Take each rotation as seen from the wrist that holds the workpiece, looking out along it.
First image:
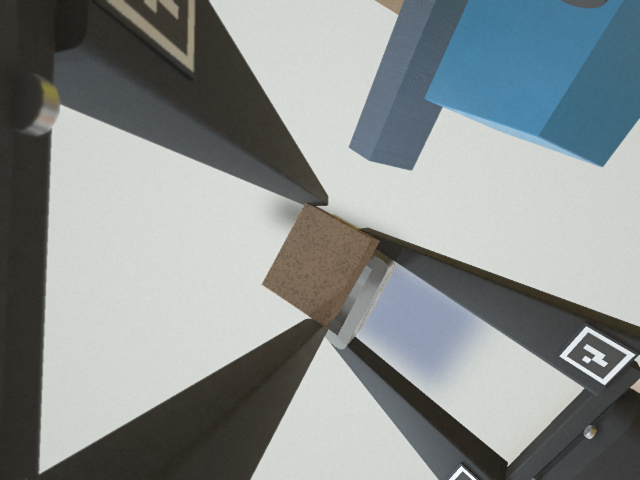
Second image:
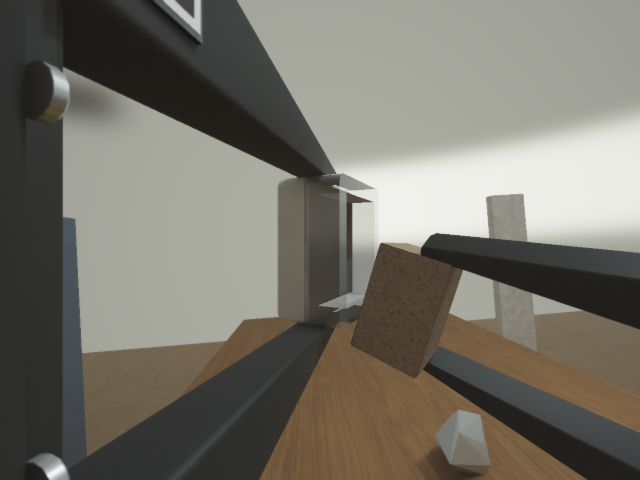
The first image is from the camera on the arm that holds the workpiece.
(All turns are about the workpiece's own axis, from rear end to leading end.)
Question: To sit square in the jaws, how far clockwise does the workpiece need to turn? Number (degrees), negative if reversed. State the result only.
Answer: -30
